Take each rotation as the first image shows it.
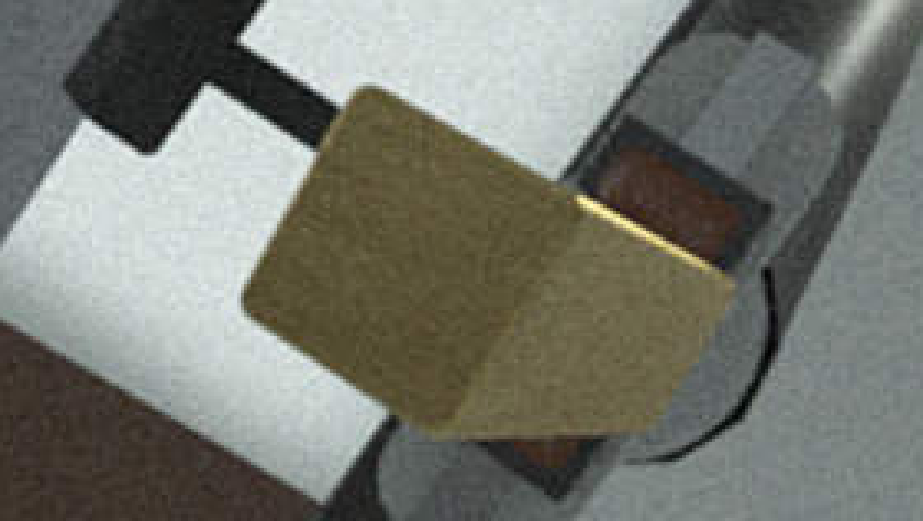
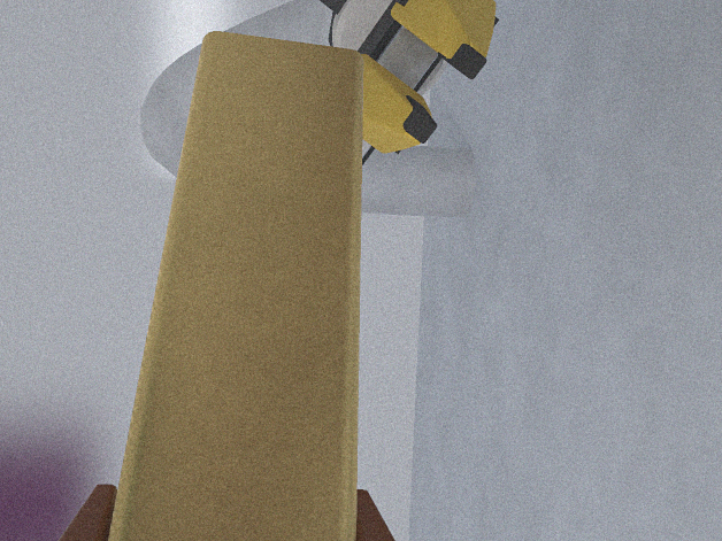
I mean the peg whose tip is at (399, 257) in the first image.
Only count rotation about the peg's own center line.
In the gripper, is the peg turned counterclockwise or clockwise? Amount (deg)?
Counterclockwise, 4 degrees
